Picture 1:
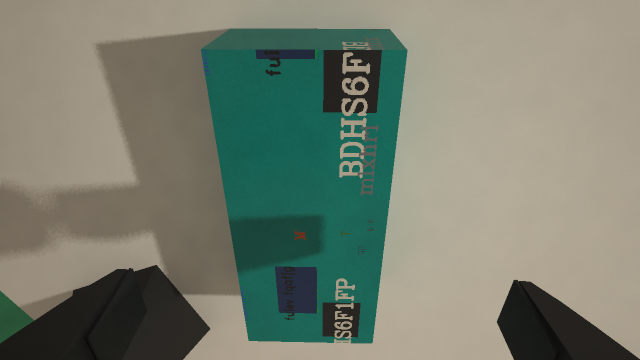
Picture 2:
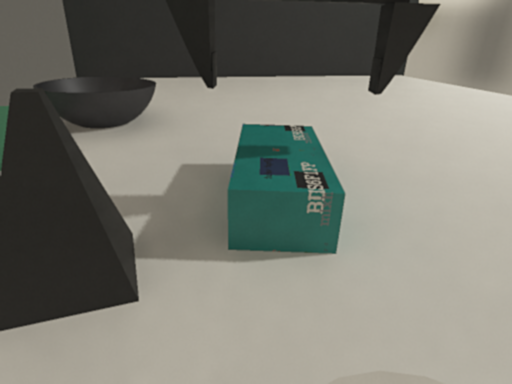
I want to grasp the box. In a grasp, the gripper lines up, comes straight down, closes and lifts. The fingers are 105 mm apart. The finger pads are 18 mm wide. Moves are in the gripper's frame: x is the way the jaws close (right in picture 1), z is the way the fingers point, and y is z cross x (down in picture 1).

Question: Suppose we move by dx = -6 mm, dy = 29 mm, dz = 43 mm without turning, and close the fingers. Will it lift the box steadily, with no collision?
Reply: Yes.

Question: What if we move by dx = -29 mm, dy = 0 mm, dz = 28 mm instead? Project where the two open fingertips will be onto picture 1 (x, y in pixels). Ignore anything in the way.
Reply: (93, 227) and (388, 235)

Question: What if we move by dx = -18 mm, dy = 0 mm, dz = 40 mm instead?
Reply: (140, 208) and (414, 216)
